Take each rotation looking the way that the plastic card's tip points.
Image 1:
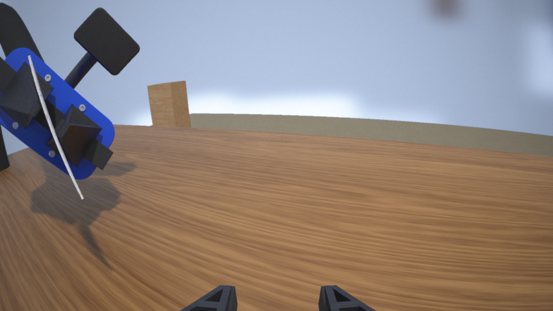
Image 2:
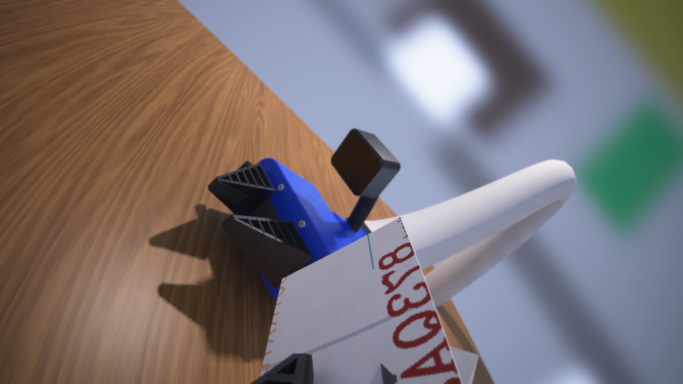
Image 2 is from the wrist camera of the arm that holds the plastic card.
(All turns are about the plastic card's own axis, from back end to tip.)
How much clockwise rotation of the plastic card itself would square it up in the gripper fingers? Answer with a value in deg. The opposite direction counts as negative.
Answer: 31.1
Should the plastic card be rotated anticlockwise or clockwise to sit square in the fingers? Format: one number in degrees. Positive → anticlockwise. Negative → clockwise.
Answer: -31.1
